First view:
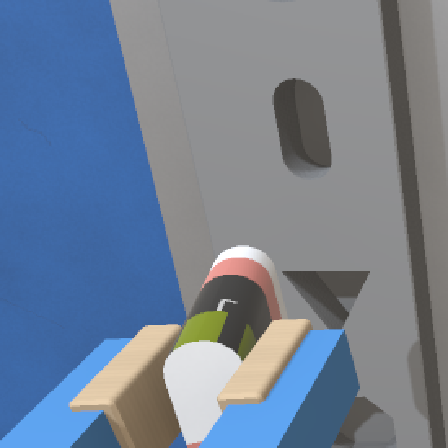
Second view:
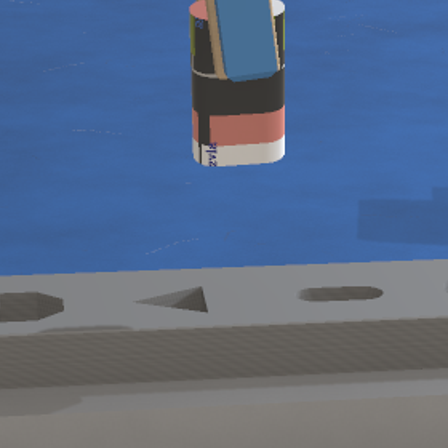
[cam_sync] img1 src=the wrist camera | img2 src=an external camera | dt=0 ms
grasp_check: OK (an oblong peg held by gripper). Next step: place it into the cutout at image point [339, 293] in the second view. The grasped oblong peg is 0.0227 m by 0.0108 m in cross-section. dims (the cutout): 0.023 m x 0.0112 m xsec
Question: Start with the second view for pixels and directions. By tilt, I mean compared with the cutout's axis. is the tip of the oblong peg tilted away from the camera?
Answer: yes
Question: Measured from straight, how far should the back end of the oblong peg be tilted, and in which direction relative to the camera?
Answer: 16°, away from the camera
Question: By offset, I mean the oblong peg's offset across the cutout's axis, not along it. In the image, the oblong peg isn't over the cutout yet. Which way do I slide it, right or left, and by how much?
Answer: Right, 24.8 mm
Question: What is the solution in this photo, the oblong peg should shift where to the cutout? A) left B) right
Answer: B
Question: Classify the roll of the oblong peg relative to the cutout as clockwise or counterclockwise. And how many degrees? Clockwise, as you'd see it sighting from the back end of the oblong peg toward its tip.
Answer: 3 degrees counterclockwise
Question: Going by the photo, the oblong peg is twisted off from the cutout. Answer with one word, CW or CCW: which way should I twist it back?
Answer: CW
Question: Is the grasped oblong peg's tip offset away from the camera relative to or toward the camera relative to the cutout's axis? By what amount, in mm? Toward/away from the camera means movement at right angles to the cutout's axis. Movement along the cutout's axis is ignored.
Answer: 3.2 mm toward
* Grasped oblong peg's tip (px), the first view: (252, 300)
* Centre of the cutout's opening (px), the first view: (302, 130)
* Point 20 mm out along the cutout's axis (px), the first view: (265, 151)
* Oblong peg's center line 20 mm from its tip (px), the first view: (235, 347)
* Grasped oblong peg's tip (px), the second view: (239, 153)
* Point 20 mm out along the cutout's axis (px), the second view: (339, 218)
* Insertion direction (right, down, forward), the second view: [-0.02, 0.92, 0.40]
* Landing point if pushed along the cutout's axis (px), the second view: (242, 298)
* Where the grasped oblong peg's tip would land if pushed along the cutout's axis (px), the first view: (321, 234)
